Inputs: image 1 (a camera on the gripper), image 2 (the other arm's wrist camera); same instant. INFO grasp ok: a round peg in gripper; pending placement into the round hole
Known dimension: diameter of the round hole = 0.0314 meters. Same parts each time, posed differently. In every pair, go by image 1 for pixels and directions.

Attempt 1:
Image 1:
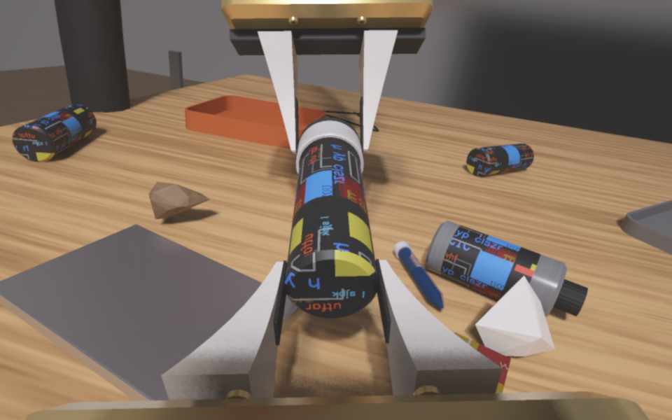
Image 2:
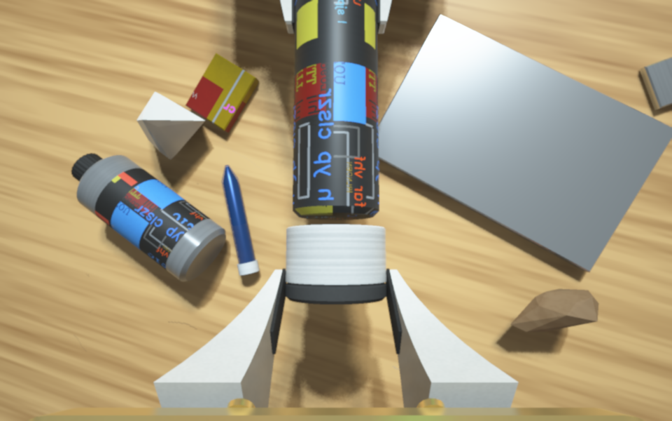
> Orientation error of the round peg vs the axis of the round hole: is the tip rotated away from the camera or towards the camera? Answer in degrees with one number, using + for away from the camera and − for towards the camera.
0
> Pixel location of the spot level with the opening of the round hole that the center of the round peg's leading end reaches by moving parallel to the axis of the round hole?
(329, 166)

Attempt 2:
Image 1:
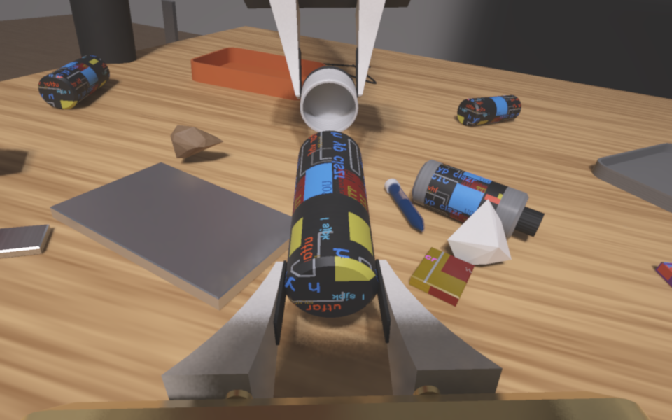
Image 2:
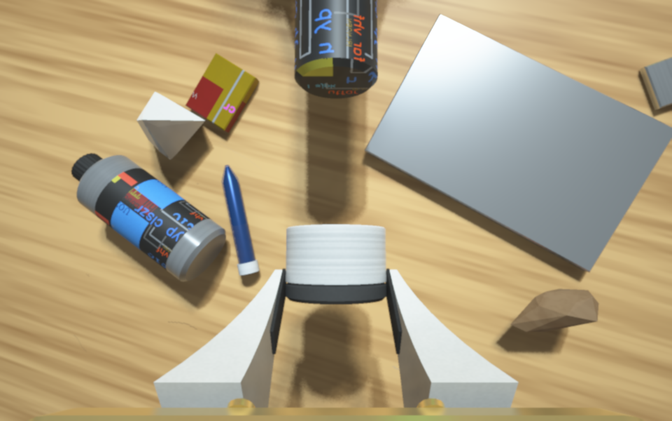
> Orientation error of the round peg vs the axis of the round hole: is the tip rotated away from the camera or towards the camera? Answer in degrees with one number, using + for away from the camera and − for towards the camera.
0
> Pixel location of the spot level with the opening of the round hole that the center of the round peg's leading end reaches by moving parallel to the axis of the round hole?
(329, 109)

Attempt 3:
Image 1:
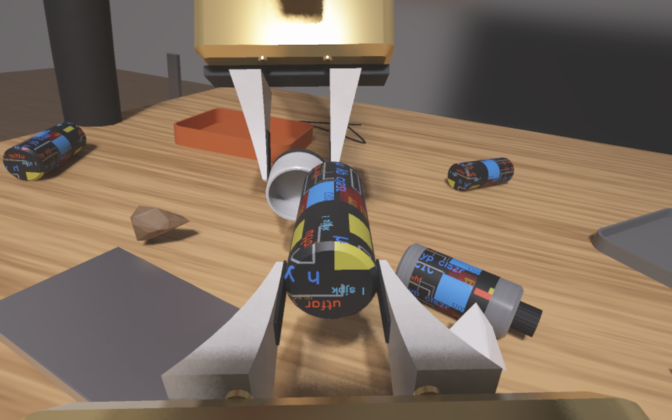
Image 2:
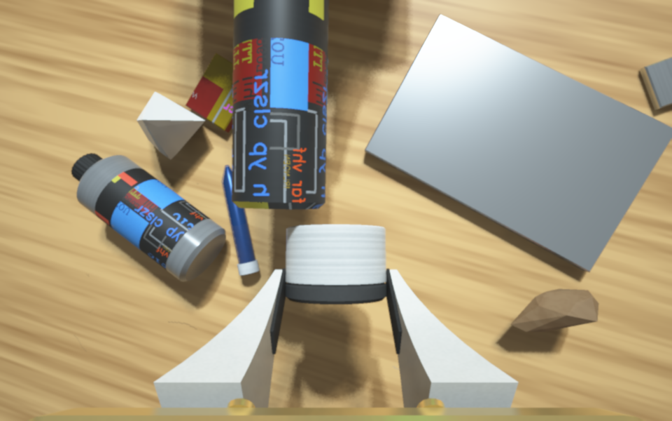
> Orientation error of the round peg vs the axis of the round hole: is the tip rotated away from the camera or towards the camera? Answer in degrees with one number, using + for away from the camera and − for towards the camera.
8
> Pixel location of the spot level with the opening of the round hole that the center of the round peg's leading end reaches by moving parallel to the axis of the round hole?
(332, 182)

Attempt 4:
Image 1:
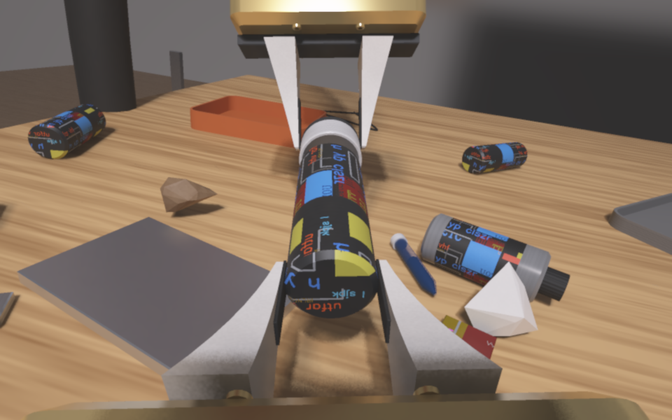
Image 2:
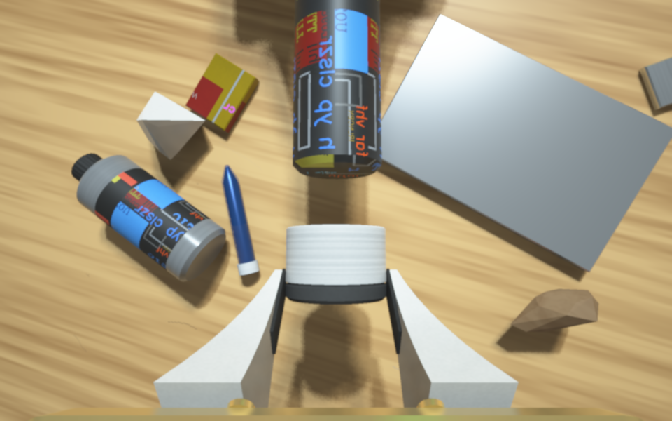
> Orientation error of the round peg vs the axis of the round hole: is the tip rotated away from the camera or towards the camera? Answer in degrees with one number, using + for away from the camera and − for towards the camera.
0
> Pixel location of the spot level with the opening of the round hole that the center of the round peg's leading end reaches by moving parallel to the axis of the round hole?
(329, 153)
